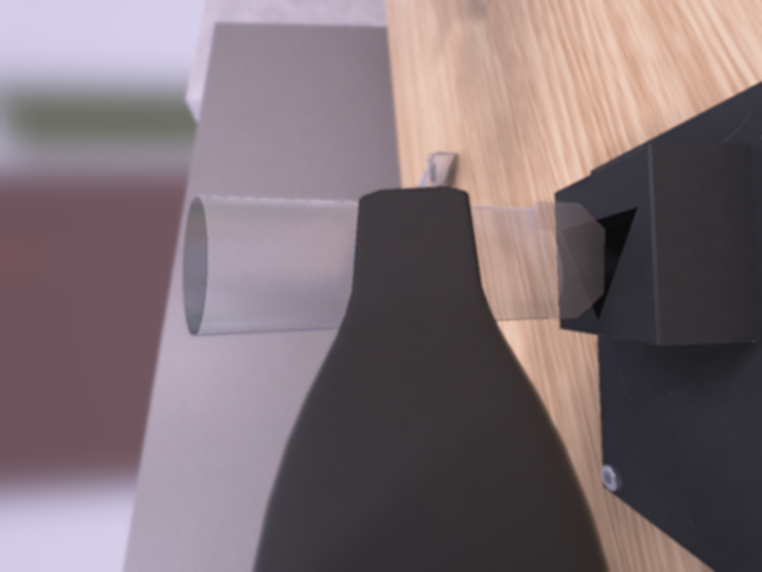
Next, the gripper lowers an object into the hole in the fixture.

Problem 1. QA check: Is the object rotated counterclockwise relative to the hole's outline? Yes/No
Yes

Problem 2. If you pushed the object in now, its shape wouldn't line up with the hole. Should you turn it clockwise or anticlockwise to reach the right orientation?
Turn it clockwise.

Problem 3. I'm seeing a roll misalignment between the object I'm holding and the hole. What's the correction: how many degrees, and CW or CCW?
26° CW

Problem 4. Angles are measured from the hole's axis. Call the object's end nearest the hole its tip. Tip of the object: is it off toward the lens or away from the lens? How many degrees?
Away from the lens, 10°

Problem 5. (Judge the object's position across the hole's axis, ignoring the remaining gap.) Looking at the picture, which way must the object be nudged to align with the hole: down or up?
Up

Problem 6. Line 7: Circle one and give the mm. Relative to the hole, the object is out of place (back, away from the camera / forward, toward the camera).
Forward, toward the camera, 1.1 mm

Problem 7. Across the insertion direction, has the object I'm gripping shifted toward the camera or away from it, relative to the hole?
It has shifted toward the camera.

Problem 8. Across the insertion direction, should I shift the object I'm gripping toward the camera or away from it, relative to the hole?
I should shift it away from the camera.
